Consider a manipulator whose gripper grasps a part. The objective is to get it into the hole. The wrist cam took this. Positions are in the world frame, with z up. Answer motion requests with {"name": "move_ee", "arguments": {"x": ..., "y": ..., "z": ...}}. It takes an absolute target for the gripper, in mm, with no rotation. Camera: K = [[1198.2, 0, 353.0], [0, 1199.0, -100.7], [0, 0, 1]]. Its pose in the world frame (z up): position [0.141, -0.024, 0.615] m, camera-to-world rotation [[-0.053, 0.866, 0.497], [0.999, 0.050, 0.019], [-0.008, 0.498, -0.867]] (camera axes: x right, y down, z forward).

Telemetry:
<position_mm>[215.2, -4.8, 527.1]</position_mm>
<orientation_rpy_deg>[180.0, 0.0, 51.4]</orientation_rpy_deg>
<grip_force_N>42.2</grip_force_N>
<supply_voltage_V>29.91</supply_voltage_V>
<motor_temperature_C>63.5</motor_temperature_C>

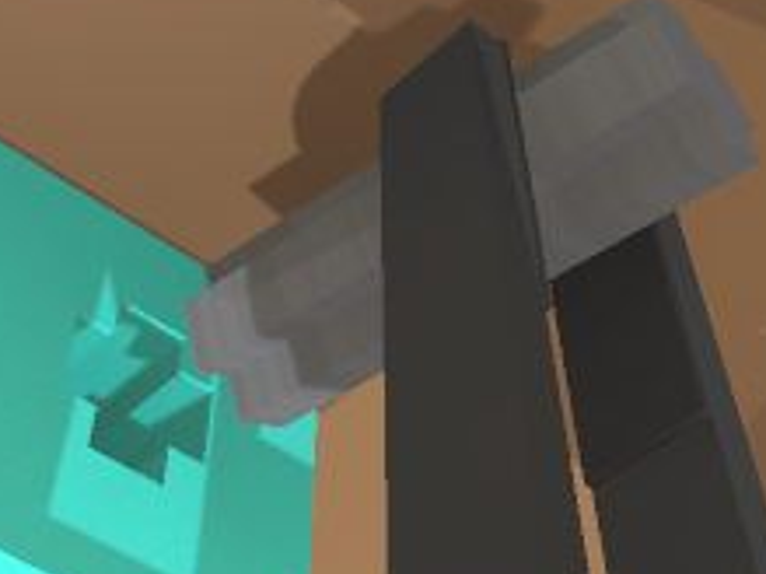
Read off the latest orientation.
[180.0, 0.0, 51.4]
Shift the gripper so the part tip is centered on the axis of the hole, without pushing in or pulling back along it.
{"name": "move_ee", "arguments": {"x": 212.9, "y": -7.7, "z": 527.0}}
